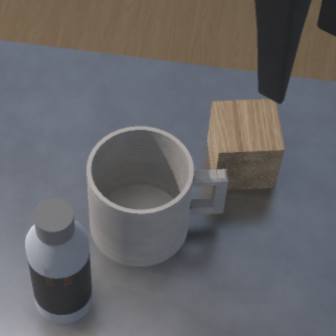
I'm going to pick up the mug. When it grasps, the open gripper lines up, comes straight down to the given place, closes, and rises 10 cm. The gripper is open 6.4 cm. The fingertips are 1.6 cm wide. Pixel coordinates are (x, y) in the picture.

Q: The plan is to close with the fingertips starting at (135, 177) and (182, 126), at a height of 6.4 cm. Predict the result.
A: It's held firmly, and lifts cleanly.
